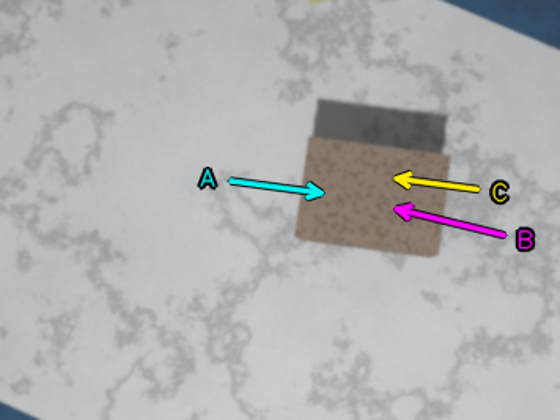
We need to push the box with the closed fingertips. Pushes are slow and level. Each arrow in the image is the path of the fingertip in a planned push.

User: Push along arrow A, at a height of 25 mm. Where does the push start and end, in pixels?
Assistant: From (230, 180) to (320, 192)

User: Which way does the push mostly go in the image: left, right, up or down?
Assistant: right

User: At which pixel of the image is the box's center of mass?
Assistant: (372, 200)

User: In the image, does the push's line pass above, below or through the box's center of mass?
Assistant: Through it

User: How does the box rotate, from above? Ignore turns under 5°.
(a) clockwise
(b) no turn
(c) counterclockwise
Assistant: b
